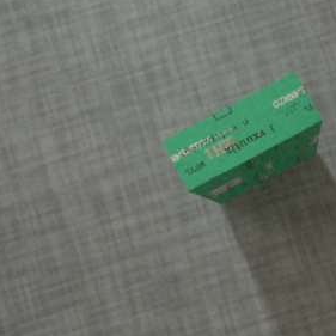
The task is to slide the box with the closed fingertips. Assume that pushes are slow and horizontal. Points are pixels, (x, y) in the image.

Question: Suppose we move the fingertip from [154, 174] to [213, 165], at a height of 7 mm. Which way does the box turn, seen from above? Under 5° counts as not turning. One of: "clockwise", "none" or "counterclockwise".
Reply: none

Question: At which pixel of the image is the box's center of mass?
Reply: [252, 148]

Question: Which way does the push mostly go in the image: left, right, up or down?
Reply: right
